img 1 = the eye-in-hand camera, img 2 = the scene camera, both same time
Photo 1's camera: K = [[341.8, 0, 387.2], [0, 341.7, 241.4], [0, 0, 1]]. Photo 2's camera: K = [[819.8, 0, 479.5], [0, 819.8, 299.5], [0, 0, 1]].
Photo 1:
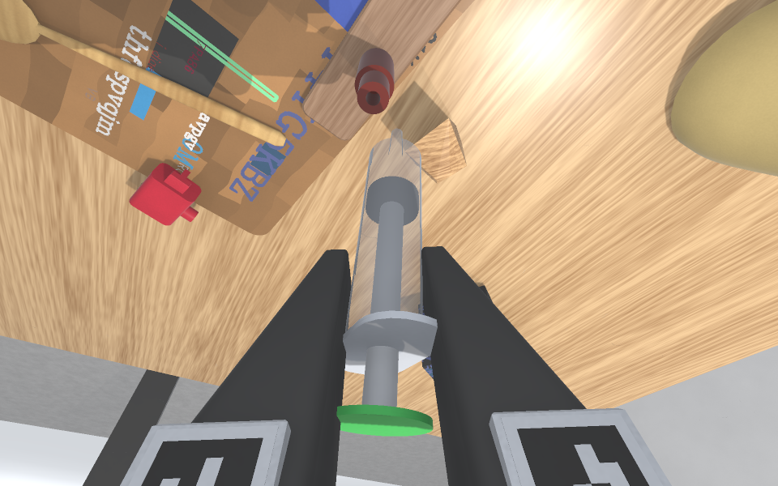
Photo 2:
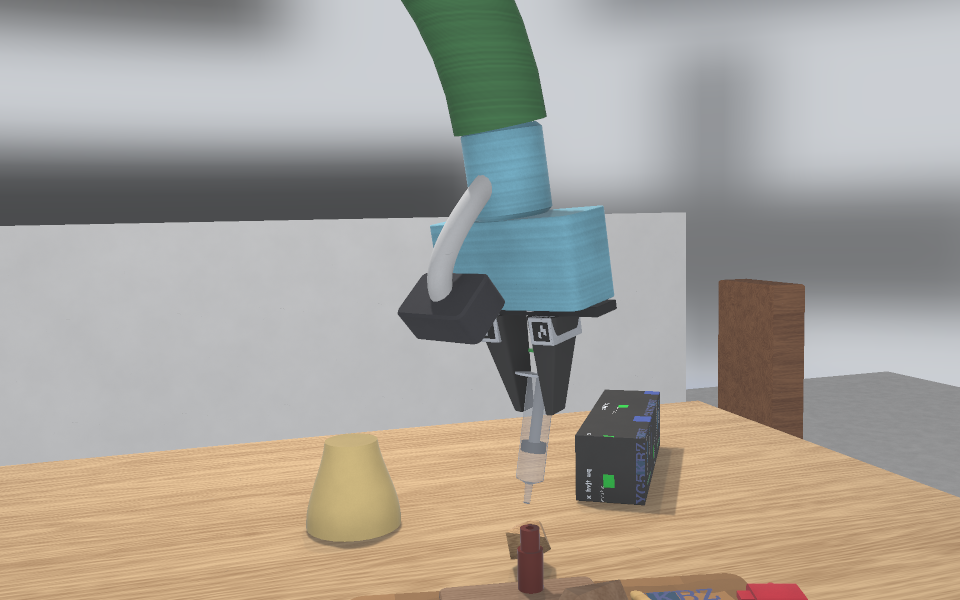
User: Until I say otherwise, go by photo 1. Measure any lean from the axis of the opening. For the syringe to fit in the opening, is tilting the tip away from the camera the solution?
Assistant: Yes
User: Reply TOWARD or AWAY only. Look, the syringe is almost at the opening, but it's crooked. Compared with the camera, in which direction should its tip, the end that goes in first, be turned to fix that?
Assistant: AWAY
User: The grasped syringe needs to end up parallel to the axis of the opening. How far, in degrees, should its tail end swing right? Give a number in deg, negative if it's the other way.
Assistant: 2
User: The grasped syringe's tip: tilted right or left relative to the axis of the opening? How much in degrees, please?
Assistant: right, 2°
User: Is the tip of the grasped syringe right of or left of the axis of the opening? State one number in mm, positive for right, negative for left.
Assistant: 10
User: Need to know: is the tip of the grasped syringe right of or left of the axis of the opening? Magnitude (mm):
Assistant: right, 10 mm
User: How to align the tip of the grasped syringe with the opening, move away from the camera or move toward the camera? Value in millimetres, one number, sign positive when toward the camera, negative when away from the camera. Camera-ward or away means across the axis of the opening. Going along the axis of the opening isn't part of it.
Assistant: 8
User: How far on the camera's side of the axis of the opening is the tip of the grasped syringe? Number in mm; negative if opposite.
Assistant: -8
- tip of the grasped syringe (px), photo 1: [397, 133]
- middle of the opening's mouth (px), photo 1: [373, 98]
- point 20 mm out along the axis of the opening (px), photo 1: [370, 120]
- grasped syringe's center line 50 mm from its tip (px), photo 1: [390, 236]
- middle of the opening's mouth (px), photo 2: [529, 527]
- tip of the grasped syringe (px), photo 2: [526, 502]
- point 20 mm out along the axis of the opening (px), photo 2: [529, 496]
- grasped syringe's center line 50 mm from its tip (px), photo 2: [536, 425]
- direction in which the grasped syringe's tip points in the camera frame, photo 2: [-0.12, 0.99, 0.01]
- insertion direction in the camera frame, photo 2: [0.02, 1.00, 0.09]
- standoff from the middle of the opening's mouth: 12 mm
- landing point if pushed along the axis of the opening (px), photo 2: [527, 520]
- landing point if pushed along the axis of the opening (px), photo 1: [396, 120]
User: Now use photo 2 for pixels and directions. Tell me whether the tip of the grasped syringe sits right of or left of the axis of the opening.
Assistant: left
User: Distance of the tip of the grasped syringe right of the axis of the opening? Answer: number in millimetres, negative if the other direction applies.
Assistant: -2
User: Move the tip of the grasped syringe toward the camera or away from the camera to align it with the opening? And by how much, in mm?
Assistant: toward, 12 mm
